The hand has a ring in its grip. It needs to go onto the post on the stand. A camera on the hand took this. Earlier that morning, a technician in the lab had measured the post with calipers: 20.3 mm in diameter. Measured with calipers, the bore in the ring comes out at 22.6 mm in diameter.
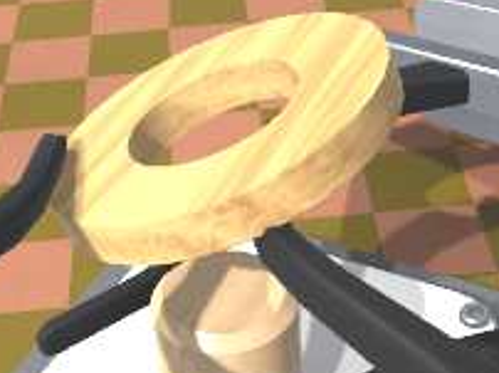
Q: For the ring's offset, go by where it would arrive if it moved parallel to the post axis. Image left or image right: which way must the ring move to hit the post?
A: Image left
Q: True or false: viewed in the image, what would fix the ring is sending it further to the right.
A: False
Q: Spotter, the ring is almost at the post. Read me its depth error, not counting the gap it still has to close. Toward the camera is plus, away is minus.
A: -2.3 mm
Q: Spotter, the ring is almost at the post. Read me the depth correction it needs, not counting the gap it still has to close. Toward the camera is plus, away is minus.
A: +2.3 mm
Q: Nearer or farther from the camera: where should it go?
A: nearer
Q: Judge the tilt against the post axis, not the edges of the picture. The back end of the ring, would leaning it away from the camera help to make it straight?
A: No
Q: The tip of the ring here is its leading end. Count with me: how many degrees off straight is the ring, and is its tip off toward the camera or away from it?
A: 8 degrees, toward the camera.
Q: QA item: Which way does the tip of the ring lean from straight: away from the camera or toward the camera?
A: The tip leans 8° toward the camera.
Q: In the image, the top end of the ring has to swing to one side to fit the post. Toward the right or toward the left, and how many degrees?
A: Toward the right, 19°
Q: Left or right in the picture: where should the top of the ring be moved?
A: Right
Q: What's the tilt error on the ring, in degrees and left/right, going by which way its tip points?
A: 19° right
